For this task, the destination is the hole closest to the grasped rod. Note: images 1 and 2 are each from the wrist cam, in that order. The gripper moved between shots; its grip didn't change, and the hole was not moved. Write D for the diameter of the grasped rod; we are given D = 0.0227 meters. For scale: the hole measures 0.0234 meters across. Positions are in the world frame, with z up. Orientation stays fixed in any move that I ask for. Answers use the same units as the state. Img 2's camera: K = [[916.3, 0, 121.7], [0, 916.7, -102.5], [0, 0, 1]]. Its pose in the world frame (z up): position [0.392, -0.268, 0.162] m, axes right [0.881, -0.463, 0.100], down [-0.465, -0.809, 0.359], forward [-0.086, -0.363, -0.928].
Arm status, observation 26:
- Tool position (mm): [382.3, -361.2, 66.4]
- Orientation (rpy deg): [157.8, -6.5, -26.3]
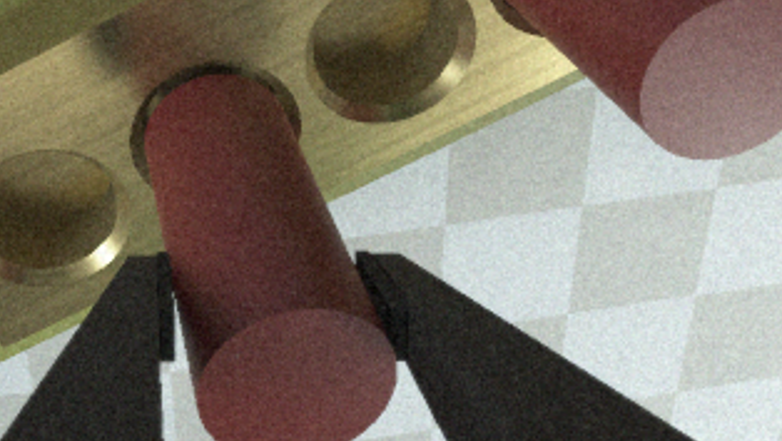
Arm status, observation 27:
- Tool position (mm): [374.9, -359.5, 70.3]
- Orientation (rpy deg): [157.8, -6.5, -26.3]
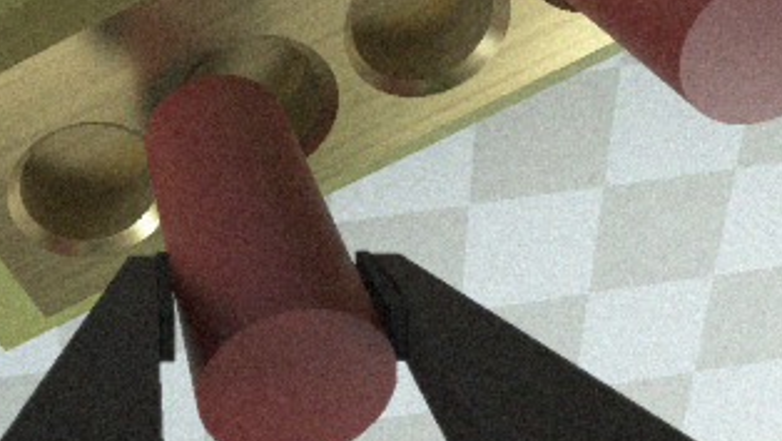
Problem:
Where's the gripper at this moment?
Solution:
[374.9, -359.5, 70.3]
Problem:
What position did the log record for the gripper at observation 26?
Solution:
[382.3, -361.2, 66.4]
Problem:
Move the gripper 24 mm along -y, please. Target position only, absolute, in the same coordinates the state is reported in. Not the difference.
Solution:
[374.9, -383.5, 70.3]
